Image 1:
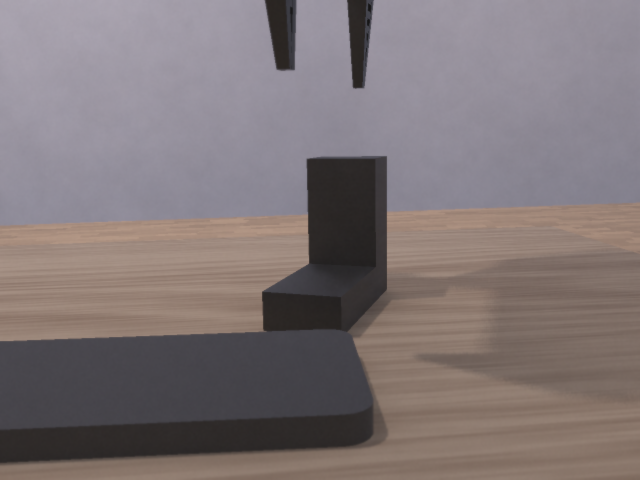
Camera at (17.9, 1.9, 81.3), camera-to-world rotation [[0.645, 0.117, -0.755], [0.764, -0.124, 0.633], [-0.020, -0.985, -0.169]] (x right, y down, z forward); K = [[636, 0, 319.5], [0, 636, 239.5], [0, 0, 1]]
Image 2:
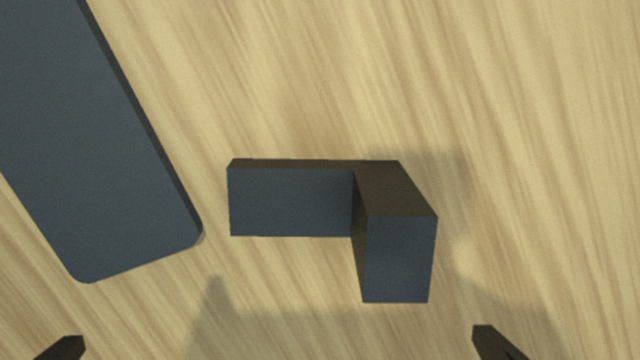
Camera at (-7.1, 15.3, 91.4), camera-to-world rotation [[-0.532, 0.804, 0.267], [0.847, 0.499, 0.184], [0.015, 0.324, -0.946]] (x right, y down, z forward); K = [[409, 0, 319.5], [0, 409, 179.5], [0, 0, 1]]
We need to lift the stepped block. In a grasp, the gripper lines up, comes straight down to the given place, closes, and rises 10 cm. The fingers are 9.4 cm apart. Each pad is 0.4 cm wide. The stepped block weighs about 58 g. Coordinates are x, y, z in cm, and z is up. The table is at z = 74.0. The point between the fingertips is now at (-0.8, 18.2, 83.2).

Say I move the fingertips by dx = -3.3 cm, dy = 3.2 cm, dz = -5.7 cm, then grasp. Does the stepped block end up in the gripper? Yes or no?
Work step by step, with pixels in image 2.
Open fingertips: (283, 207) and (538, 201)
Their height above the table: 3.5 cm
Way in: clear.
The fingers overlap it by 2.7 cm from their tips.
Width at the pads: 2.2 cm
Once gripped, the pads press on it about 5° from head-on.
Weight: about 58 g
Center of mass: (346, 211), 1.7 cm horizontally from the middle of where it's gripped
The pads can hold that.
Answer: Yes

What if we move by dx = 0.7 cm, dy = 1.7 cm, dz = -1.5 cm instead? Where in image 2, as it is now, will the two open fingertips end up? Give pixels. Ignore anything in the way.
(159, 347) and (483, 338)

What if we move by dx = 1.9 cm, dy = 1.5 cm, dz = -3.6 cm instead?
(159, 325) and (433, 318)
